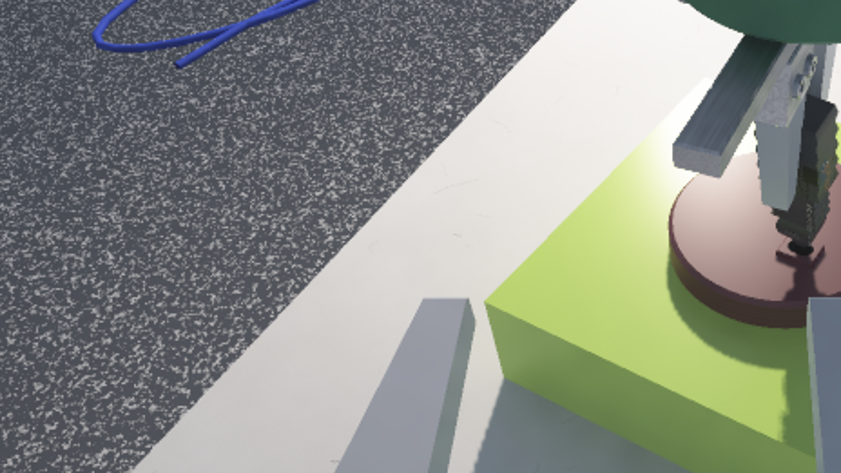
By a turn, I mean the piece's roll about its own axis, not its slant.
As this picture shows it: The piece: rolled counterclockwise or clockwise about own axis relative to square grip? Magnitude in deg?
11° clockwise
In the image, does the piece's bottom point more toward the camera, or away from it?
Away
